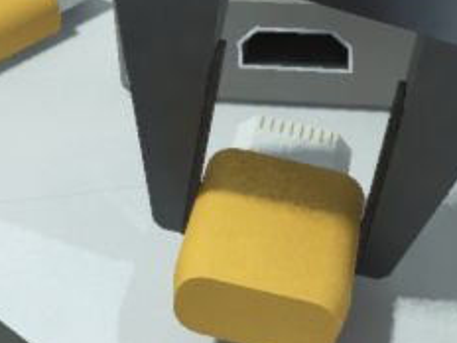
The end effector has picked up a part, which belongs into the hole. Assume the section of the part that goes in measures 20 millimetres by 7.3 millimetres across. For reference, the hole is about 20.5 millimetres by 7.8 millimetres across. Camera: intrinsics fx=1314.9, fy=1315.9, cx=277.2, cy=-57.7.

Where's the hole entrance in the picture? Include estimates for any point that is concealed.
[294, 49]
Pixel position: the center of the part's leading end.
[294, 140]
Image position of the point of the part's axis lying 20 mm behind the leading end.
[278, 213]
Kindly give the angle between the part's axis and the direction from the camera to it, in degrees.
36
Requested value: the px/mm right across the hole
5.3
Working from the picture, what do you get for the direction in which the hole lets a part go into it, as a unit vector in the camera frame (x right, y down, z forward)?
[0.14, -0.45, 0.88]
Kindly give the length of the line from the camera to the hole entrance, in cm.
25.1 cm
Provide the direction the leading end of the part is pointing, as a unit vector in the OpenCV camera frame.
[0.14, -0.45, 0.88]
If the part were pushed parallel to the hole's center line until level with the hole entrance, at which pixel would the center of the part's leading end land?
[313, 55]
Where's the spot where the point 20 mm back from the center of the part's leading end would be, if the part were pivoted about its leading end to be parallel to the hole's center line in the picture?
[278, 213]
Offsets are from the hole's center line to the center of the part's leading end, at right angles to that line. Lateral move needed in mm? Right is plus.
-3.7 mm
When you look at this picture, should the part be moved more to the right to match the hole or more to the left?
left
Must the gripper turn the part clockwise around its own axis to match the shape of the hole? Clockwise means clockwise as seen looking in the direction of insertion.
no
